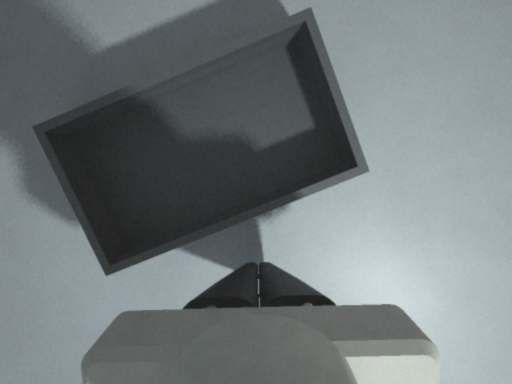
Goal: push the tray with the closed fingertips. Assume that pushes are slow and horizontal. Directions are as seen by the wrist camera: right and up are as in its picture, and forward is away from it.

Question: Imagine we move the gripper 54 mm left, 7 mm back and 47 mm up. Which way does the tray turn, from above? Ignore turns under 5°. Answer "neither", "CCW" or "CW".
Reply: CW
